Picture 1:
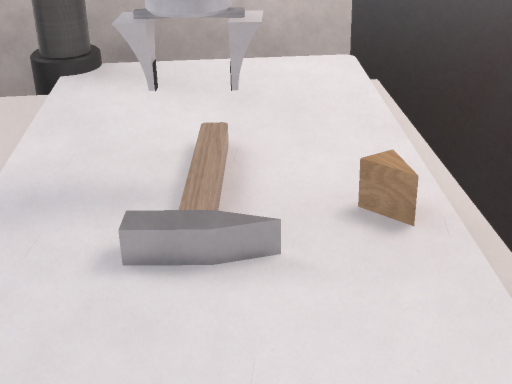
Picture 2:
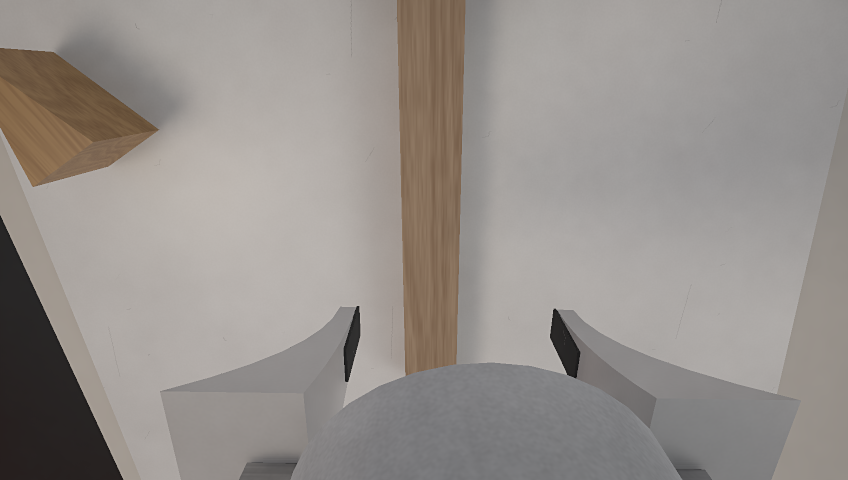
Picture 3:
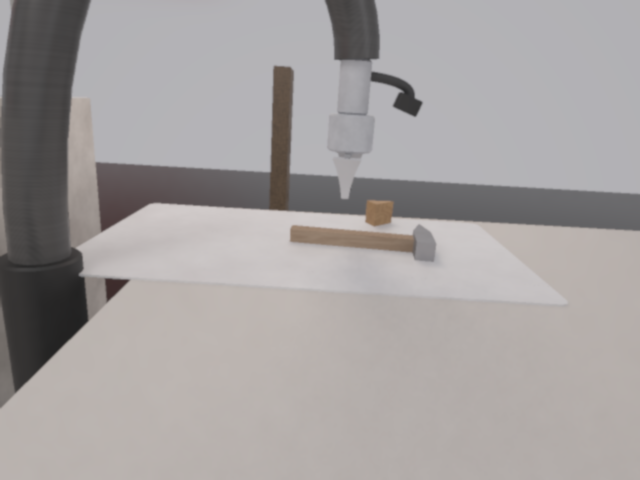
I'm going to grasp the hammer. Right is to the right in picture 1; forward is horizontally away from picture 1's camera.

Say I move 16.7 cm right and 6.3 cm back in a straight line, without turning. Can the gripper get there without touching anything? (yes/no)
yes
